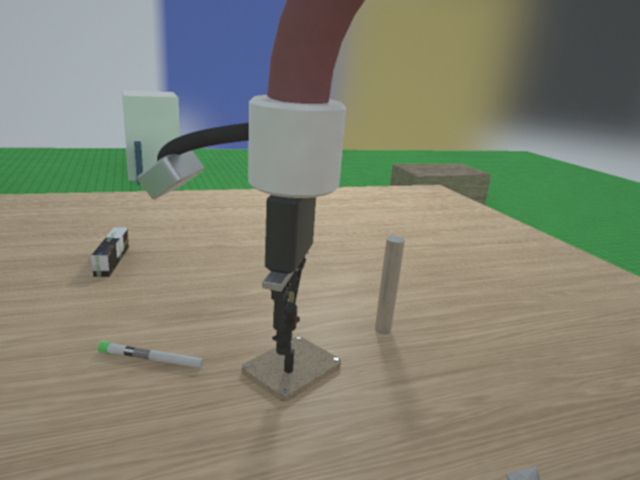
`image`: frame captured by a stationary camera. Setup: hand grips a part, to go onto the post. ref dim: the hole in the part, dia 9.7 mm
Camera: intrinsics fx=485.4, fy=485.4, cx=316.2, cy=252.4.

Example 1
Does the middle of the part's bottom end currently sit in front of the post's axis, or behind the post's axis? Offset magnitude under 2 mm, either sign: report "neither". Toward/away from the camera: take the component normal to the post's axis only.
In front
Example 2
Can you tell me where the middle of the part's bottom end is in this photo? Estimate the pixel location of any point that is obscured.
[283, 351]
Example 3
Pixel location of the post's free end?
[289, 349]
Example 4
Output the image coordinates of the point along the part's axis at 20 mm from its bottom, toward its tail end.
[284, 332]
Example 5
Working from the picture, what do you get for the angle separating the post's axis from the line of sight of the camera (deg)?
56°
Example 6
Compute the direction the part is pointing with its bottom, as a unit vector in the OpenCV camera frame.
[-0.07, 0.92, 0.39]
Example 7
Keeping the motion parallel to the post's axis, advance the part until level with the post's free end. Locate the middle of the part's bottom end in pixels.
[283, 351]
